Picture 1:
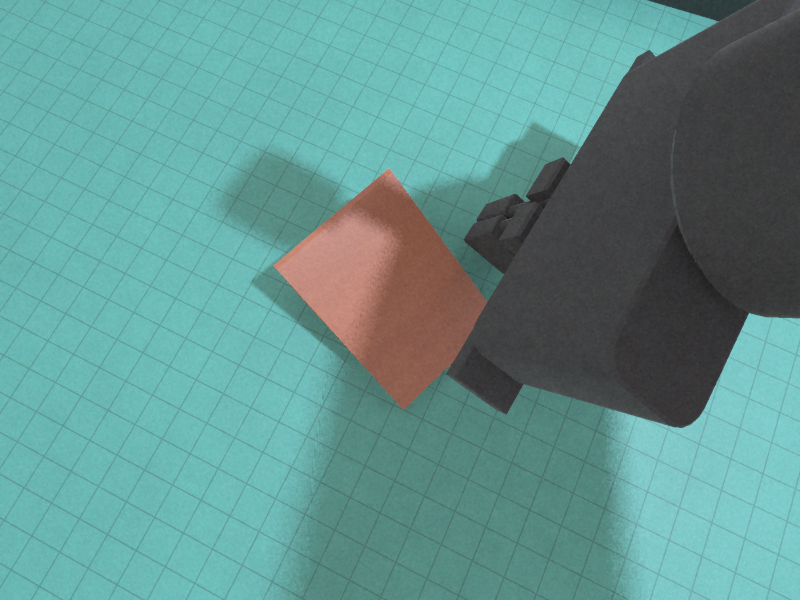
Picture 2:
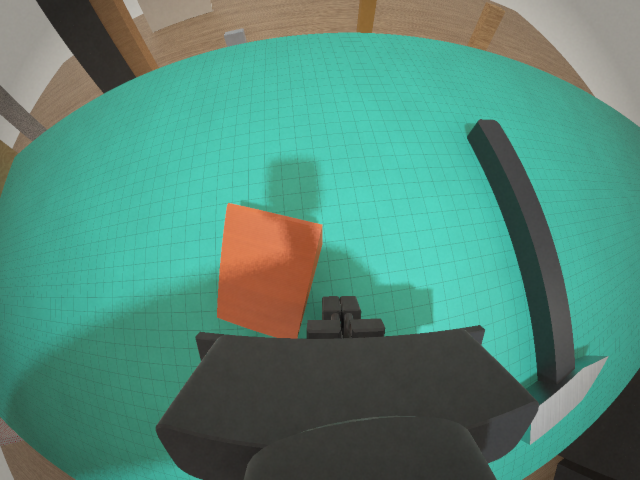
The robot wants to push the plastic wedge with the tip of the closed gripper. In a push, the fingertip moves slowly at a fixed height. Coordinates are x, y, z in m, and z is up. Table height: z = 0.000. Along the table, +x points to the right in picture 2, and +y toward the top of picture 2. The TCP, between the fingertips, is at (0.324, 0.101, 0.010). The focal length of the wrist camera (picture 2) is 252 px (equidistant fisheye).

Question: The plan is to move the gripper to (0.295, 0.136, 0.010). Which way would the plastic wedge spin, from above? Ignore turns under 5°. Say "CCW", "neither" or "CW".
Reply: CCW

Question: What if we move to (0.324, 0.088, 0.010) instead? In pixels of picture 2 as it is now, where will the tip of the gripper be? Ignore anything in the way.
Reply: (339, 335)

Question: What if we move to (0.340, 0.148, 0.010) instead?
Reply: (362, 236)
